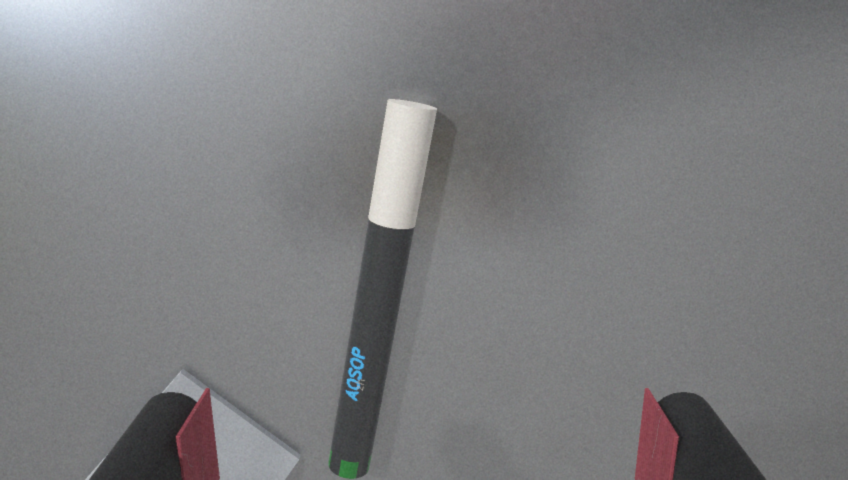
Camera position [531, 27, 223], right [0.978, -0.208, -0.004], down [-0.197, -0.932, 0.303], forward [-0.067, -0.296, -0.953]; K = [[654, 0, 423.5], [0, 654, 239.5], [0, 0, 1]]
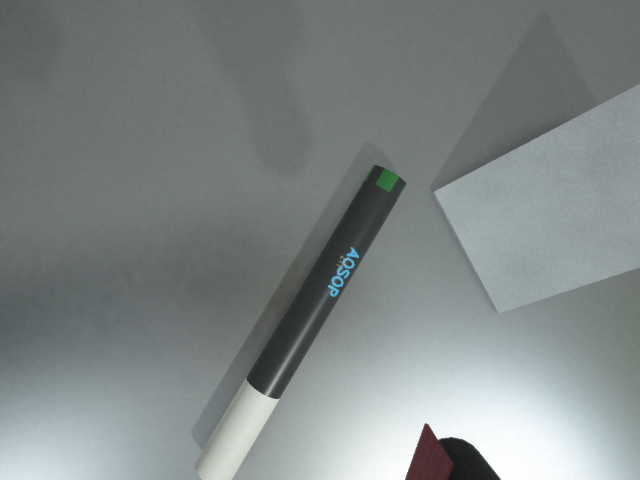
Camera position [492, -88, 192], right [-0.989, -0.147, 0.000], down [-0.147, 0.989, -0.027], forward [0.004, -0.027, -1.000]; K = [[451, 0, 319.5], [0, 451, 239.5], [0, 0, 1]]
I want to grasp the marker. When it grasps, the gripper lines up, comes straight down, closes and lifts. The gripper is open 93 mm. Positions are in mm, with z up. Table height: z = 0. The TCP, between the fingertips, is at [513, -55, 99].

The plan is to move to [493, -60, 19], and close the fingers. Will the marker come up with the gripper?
No

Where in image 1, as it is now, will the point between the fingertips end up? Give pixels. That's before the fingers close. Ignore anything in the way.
[370, 317]

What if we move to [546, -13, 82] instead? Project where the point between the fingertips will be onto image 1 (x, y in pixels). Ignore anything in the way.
[530, 202]

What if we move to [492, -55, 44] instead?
[358, 338]
